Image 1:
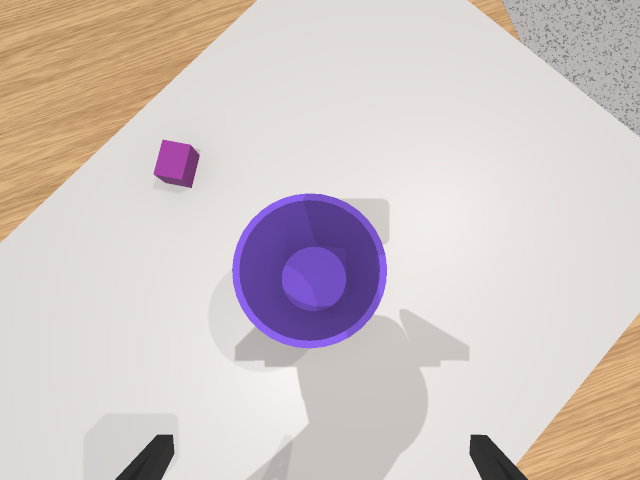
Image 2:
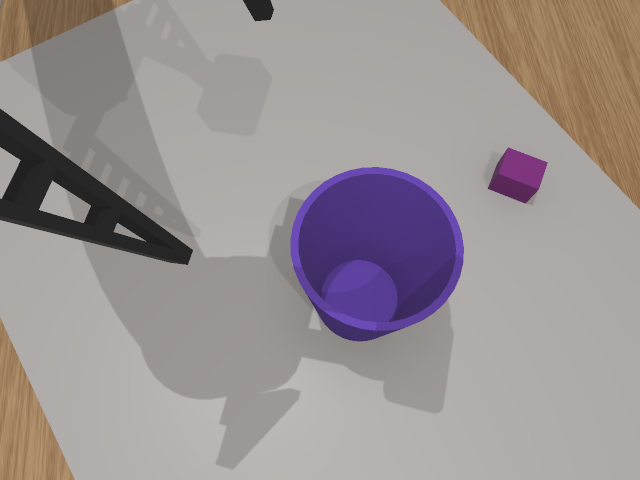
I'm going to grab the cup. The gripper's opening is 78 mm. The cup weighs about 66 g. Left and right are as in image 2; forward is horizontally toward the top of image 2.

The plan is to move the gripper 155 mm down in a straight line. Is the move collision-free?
Yes.
